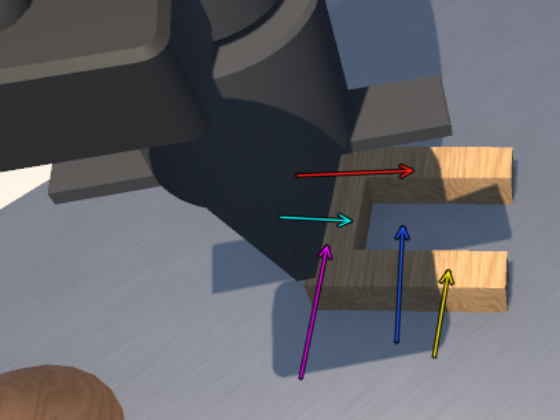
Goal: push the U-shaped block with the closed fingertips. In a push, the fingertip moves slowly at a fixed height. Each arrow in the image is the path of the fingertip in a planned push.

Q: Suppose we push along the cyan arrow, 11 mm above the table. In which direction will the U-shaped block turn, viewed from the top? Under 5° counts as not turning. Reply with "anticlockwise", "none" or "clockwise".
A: none

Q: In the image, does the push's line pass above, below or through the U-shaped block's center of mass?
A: Through it

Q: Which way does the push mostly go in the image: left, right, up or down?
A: right
